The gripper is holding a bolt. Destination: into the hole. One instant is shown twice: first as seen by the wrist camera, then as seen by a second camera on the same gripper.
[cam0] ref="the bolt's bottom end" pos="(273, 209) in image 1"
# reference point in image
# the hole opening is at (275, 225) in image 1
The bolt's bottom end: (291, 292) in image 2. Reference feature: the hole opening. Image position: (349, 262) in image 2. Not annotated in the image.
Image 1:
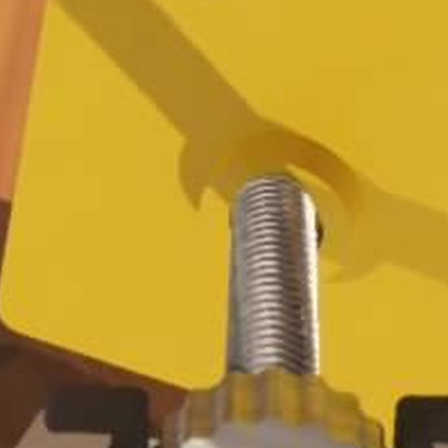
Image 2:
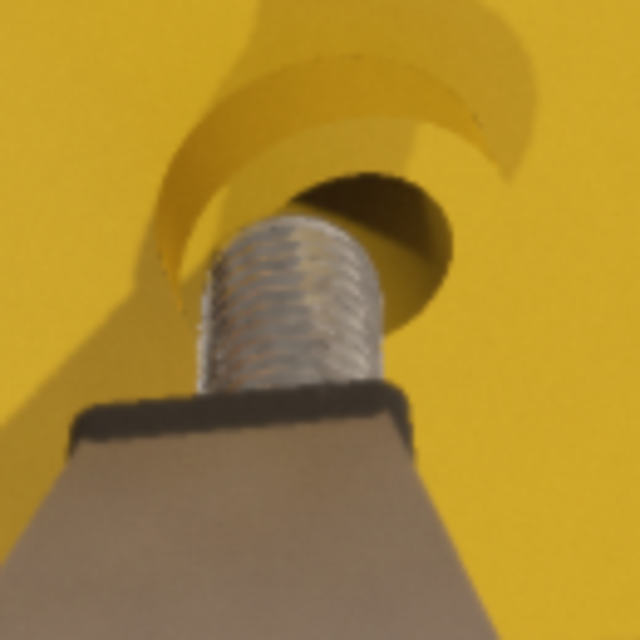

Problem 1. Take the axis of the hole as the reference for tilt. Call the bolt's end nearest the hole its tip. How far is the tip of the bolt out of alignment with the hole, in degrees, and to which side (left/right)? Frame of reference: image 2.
9 degrees, right

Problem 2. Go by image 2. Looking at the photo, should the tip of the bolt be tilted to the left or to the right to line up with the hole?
To the left.

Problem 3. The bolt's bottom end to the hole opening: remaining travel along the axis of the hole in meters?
0.0013 m

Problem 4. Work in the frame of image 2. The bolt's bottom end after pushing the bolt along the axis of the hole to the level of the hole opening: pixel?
(284, 275)

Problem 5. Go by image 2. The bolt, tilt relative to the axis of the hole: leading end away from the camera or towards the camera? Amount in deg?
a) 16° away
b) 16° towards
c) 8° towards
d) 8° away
a

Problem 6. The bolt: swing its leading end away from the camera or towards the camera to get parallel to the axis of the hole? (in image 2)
towards

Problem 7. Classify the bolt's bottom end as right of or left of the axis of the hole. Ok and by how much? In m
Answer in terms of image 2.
left, 0.0028 m

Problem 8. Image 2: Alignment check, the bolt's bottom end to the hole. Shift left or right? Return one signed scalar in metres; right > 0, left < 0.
0.0028

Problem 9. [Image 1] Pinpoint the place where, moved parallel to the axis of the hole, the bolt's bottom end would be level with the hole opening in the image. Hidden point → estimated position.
(276, 201)

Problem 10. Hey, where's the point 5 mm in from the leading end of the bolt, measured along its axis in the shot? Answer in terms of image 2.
(291, 340)

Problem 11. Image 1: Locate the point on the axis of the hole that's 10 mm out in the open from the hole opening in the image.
(249, 288)

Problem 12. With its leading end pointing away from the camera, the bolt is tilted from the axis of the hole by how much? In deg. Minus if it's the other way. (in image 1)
17

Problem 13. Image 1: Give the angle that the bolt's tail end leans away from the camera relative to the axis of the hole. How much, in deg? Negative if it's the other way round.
-17
